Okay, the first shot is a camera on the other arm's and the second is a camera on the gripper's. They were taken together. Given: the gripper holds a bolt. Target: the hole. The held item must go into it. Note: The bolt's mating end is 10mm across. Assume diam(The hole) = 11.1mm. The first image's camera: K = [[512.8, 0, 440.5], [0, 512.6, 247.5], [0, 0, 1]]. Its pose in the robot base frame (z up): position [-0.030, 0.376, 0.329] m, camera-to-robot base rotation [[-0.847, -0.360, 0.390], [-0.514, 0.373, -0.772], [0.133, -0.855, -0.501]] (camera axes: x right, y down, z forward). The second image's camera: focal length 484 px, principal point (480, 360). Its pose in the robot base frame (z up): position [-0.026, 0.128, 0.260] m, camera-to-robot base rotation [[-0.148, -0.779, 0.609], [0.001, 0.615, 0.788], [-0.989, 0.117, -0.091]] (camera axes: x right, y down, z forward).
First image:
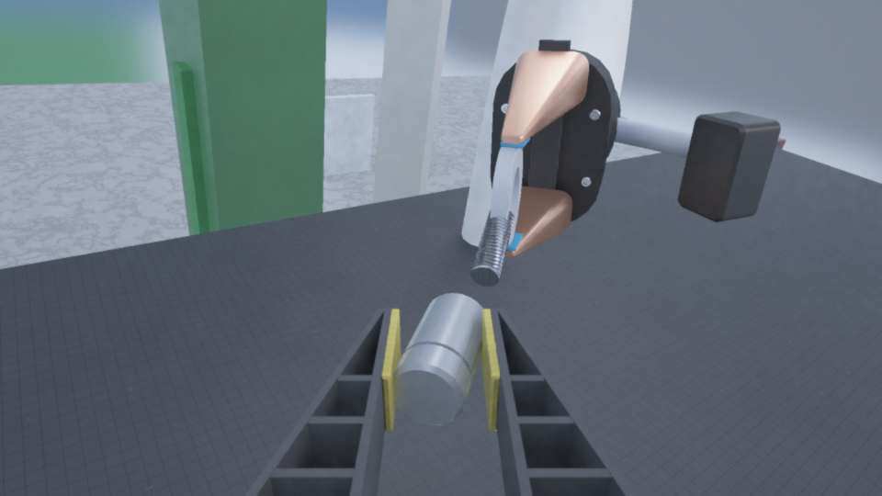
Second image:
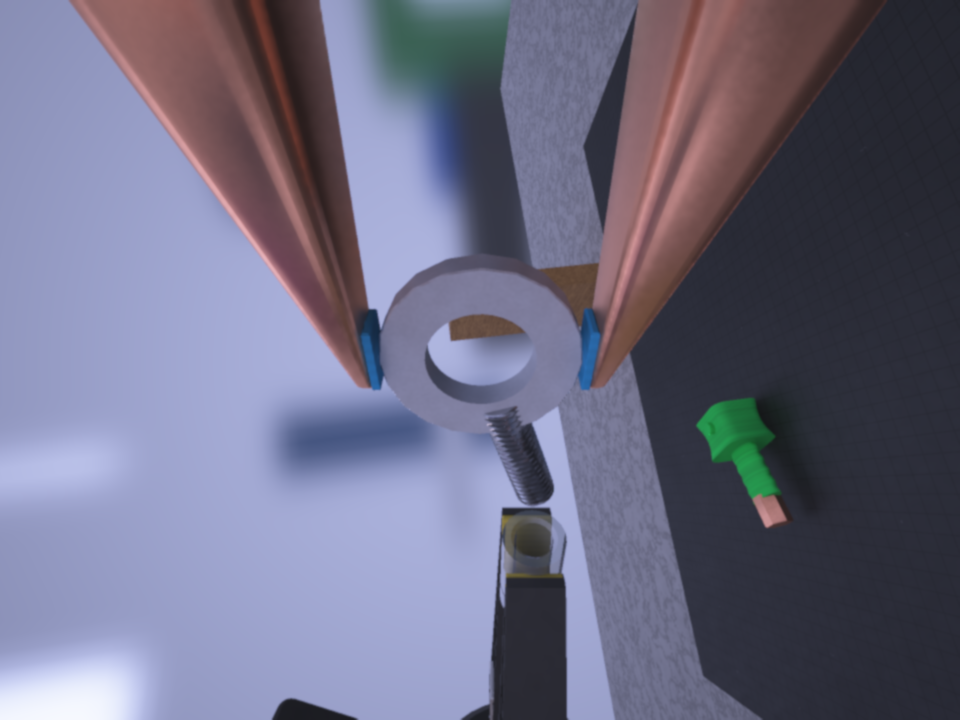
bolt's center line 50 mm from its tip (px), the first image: (509, 186)
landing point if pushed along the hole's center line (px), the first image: (468, 318)
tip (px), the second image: (535, 490)
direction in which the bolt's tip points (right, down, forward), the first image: [-0.26, 0.68, -0.69]
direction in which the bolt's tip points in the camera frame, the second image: [0.31, 0.76, 0.57]

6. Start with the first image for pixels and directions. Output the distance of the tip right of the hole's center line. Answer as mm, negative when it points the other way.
2.8

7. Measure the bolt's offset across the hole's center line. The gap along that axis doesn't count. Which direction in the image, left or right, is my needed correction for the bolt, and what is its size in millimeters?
Left, 2.8 mm
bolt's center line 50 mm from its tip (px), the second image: (472, 331)
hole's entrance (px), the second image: (534, 537)
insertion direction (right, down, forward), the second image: [0.01, 0.81, 0.59]

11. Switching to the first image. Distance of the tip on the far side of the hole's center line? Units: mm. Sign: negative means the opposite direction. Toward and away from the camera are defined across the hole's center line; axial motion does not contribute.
-2.4

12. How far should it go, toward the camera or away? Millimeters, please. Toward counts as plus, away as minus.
-2.4 mm

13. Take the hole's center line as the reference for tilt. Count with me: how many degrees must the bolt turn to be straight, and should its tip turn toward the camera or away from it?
17.1 degrees, toward the camera.
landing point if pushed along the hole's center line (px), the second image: (530, 547)
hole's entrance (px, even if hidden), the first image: (457, 320)
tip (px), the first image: (484, 277)
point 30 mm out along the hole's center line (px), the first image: (477, 272)

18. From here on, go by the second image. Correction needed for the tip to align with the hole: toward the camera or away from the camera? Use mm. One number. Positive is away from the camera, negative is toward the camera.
3.6

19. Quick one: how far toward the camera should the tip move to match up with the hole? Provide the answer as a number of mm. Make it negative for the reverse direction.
-3.6
